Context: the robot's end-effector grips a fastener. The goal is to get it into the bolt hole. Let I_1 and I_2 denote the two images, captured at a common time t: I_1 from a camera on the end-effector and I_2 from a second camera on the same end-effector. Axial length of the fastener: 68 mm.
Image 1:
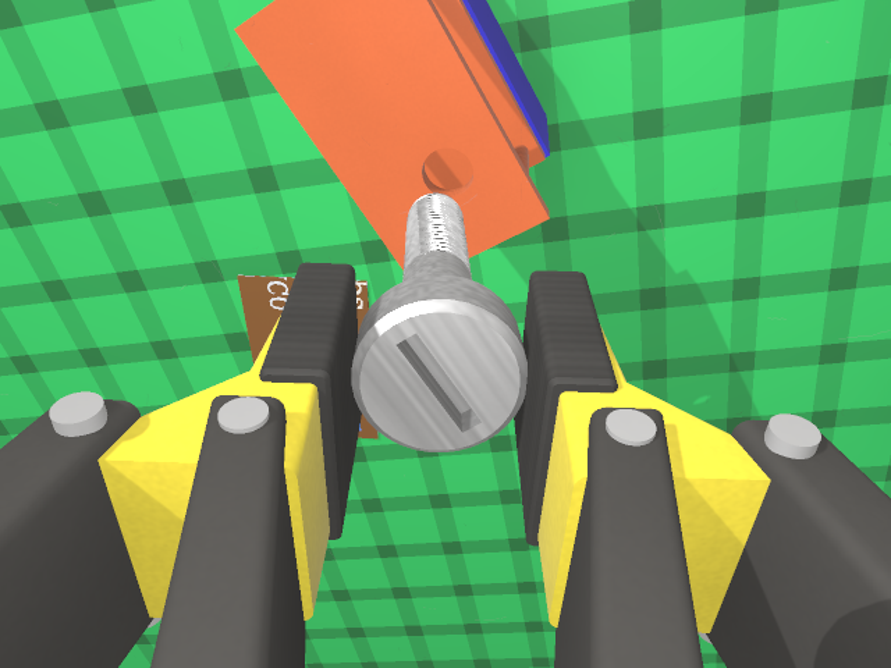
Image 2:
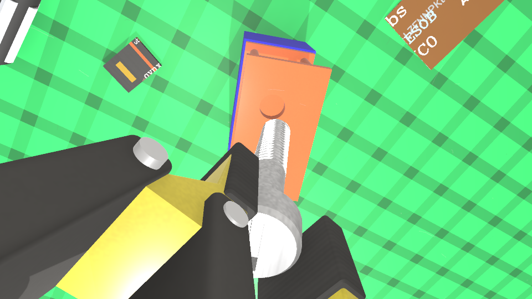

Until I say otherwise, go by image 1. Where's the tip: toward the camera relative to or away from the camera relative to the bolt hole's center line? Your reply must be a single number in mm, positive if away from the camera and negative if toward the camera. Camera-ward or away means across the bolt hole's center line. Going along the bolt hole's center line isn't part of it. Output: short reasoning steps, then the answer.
Image 1: tip at (435, 219), bolt hole at (447, 173)
Image 2: tip at (276, 131), bolt hole at (272, 107)
Let g be the gap along the axis, d the offset away from image 1's camera, and s the offset to the right in image 1
s ≈ -0.4 mm
In image 1 it looks 9.8 mm out along the axis: 0.38 g + 0.93 d = 9.8
In image 2 it looks 10.1 mm out along the axis: 0.32 g - 0.37 d - 0.87 s = 10.1
Solving: g = 29.0 mm, d = -1.3 mm
So: -1.3
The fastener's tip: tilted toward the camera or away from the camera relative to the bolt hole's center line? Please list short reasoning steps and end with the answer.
If it were straight, the fastener would be seen about 26° from end-on
It's seen about 18° from end-on
Its back end leans 26 - 18 = 8° toward the camera, so its tip points away from the camera
So: away
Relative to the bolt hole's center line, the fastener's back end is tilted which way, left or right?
right
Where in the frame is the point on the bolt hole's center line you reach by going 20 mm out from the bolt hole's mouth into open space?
(440, 207)
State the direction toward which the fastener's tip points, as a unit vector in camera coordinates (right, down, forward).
[-0.03, -0.45, 0.89]
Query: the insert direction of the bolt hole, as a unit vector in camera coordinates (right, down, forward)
[0.08, -0.56, 0.82]
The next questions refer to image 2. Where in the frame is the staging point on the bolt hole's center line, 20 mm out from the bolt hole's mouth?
(275, 121)
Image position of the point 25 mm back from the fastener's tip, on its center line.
(270, 160)
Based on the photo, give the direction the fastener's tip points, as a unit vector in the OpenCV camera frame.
[0.11, -0.45, 0.89]
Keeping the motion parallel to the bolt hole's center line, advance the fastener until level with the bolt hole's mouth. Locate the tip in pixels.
(270, 109)
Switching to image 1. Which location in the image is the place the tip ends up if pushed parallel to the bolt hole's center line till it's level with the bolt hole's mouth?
(447, 168)
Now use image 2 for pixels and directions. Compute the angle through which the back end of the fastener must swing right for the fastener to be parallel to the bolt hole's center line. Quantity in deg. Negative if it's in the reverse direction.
+10
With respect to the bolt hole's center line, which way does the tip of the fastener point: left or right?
right
